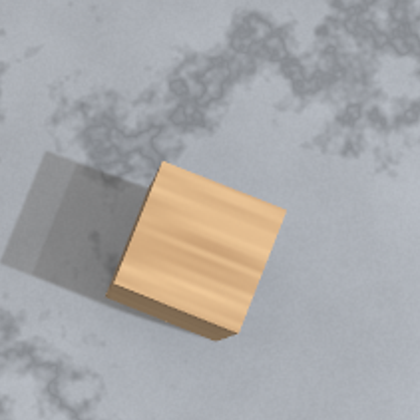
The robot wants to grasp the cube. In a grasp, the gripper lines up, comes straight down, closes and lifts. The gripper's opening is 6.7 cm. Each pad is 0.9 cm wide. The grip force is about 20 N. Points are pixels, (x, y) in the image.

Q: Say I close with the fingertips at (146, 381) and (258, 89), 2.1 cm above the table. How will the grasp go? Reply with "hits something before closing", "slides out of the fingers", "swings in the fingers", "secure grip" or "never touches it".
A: secure grip
